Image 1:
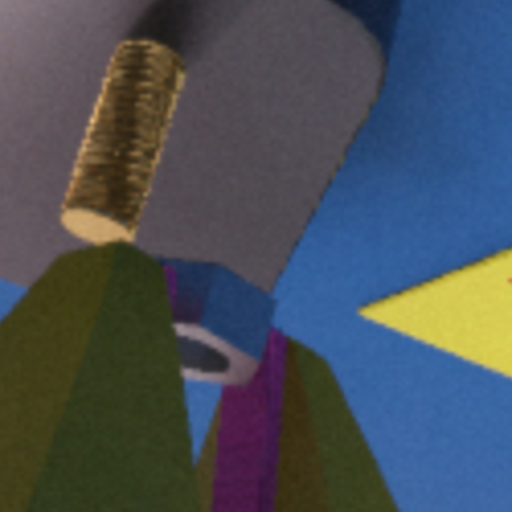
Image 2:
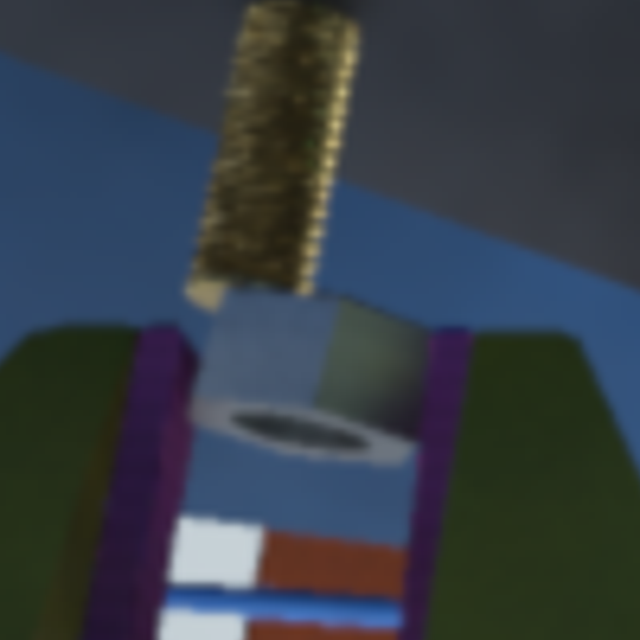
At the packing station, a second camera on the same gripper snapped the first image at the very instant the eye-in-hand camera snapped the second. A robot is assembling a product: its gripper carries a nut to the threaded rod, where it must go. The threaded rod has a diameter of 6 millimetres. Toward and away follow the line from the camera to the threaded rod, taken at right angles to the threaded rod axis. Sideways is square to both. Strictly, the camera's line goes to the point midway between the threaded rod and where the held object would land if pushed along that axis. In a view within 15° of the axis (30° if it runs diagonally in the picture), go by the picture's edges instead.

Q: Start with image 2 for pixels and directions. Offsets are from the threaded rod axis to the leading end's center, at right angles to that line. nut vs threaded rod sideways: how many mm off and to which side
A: 4 mm, right
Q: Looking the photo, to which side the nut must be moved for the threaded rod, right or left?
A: Left
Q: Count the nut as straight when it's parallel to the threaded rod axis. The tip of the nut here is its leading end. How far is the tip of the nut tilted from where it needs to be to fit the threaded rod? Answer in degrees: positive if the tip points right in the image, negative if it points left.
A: +4°
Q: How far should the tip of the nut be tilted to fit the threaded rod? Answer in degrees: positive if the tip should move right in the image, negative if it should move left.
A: -4°
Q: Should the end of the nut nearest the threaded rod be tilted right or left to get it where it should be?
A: left
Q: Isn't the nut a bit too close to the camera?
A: Yes
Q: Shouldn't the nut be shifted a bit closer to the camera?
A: No
